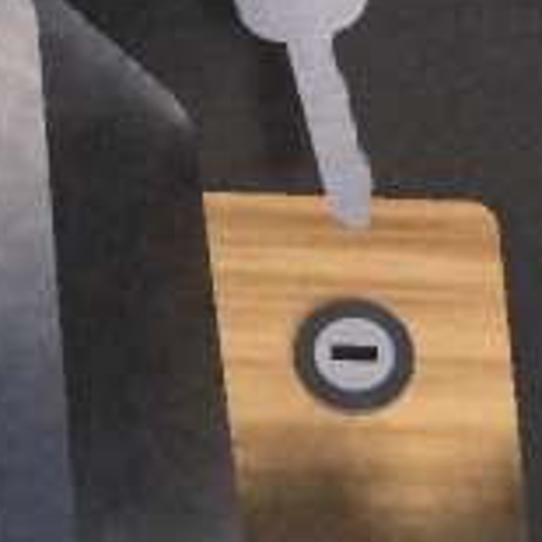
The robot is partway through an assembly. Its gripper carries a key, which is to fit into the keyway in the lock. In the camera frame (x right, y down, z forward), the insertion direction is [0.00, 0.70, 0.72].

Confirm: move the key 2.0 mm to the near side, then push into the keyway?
No. Swing the key's tail end 16° right and 23° to the near side, pivoting on its tip. Twist it 3° clockwise, as seen from its tail end. Then make that move, and guide it straight in.
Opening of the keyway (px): (354,353)
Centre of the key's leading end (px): (361,223)
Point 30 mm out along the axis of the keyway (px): (361,257)
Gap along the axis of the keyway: 36.1 mm
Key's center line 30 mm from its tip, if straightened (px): (370,92)
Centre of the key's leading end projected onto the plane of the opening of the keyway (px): (353,342)
